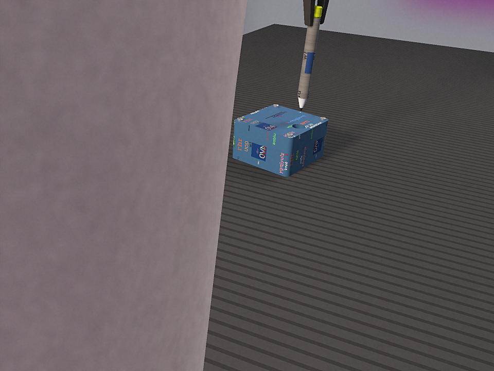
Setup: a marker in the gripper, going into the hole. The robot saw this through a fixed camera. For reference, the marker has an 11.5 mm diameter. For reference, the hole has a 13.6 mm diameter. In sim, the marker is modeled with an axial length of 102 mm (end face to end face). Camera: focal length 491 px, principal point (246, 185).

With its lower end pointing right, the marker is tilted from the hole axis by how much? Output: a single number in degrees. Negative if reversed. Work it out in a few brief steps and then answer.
Lower end at (300, 110)
50 mm back along its center line: (308, 62)
If it were straight, that would be at (306, 62)
The difference has a component of 1.6 px right
At about 1.02 px/mm, that's 1.6 / 1.02 = 1.6 mm
Its back end leans asin(1.6 / 50) = 2° that way, so its lower end points left
Answer: -2
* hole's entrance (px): (298, 126)
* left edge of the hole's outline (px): (292, 125)
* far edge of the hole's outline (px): (299, 124)
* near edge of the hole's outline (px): (298, 128)
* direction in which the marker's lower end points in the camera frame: [-0.10, 0.90, 0.42]
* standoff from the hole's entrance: 10.9 mm
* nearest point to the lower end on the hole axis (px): (300, 116)
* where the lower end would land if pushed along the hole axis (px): (299, 121)
